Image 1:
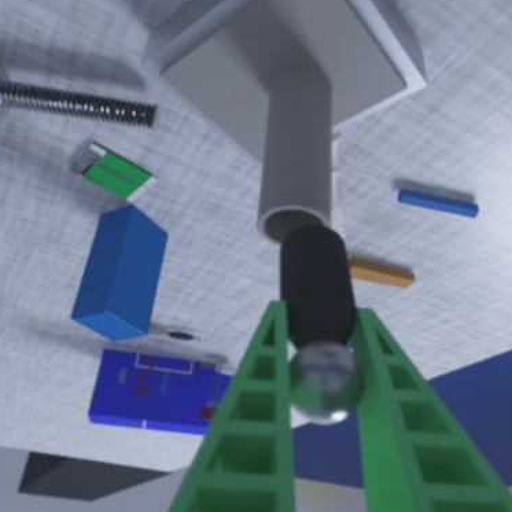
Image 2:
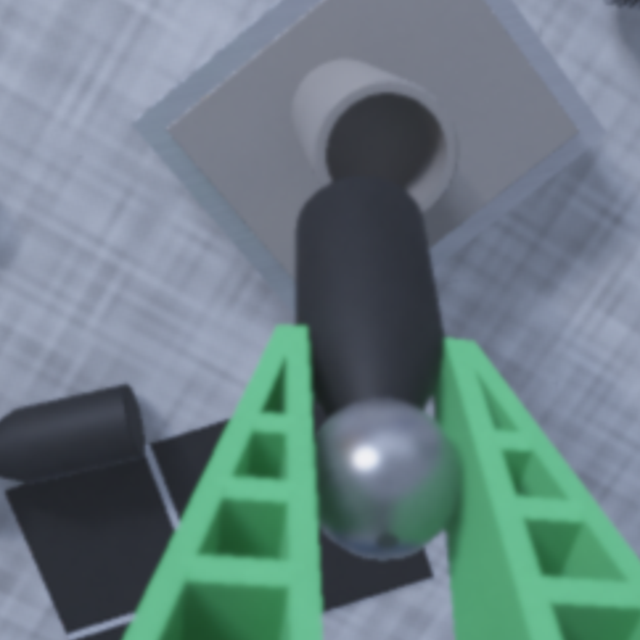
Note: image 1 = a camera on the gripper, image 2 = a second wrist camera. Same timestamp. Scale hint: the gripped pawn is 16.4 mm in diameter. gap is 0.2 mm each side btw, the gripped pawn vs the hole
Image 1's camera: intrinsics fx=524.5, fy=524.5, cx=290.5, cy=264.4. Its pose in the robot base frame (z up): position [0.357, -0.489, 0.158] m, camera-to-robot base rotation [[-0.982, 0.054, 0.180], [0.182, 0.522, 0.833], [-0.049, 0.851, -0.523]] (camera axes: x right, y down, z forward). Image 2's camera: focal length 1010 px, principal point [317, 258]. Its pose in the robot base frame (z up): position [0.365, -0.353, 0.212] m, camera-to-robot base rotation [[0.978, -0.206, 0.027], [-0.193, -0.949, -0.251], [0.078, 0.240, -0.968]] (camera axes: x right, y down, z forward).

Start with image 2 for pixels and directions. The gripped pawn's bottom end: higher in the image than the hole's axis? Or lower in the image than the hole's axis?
Lower
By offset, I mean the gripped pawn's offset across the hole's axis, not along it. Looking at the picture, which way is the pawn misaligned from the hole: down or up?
Down
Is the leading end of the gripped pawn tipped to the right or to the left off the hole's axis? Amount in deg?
3 degrees right
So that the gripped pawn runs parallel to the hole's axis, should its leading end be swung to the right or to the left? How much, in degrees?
3 degrees left
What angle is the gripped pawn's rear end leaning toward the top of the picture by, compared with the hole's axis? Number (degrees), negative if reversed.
-22
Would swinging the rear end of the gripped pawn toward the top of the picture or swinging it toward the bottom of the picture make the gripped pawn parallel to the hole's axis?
Up
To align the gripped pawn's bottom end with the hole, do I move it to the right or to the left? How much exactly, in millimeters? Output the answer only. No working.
5 mm right
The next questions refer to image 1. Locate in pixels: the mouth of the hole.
[293, 228]
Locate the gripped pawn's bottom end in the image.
[312, 251]
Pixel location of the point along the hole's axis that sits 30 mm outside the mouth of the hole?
[288, 330]
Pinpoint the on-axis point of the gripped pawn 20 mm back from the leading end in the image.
[317, 304]
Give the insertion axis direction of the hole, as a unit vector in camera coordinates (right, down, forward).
[0.05, -0.85, 0.52]
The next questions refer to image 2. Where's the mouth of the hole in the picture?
[386, 153]
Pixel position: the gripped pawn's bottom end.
[359, 228]
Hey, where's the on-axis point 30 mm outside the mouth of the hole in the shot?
[426, 192]
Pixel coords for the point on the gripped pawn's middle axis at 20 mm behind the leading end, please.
[368, 330]
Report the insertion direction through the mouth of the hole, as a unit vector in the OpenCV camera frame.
[-0.08, -0.24, 0.97]
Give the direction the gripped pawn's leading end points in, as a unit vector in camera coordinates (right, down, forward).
[-0.02, -0.59, 0.81]
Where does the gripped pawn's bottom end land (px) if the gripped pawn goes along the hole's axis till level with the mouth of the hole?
[349, 210]
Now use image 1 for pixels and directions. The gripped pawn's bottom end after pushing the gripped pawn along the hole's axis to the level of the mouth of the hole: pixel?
[314, 211]
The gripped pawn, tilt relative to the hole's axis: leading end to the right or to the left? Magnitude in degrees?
3 degrees left
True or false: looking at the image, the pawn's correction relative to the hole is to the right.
False
